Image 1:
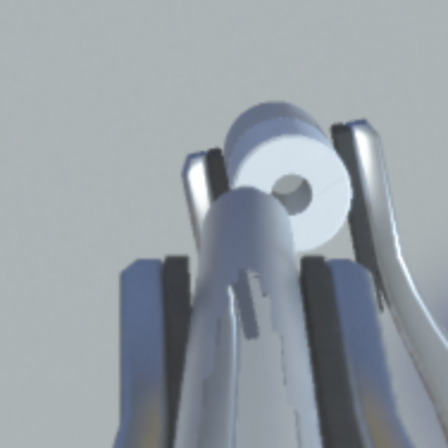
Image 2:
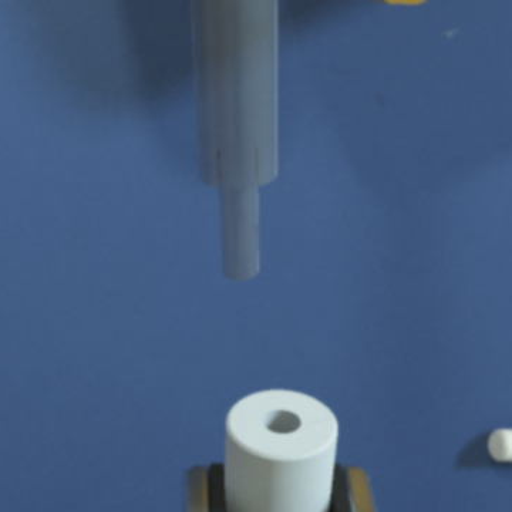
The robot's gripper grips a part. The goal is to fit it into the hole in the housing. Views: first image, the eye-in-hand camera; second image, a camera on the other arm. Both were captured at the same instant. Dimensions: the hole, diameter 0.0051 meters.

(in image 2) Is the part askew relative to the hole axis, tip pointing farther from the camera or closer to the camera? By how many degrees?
0°
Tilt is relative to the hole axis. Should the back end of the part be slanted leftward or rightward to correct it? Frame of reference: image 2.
It should be slanted rightward.
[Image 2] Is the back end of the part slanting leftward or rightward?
It slants leftward.
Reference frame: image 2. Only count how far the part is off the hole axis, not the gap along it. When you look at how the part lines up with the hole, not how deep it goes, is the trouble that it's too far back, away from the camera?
Yes
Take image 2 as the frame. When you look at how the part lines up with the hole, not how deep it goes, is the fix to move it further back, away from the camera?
No
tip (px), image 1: (246, 205)
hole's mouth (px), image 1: (291, 194)
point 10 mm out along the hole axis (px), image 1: (298, 212)
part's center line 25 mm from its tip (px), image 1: (247, 262)
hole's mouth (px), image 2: (281, 421)
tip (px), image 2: (240, 271)
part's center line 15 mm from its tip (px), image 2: (237, 156)
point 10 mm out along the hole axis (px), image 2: (285, 358)
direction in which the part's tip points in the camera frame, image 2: [0.05, 0.84, 0.54]
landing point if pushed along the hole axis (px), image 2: (236, 401)
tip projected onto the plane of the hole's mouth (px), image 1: (238, 170)
